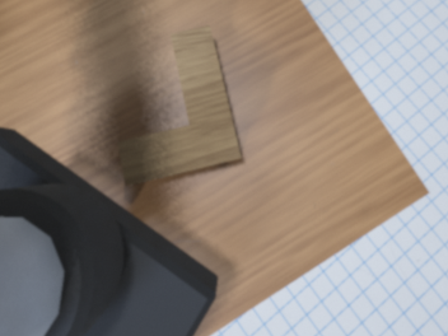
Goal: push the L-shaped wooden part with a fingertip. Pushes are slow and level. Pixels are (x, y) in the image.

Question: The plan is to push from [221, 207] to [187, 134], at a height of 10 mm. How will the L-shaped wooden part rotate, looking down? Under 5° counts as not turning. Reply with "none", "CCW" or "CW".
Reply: CW
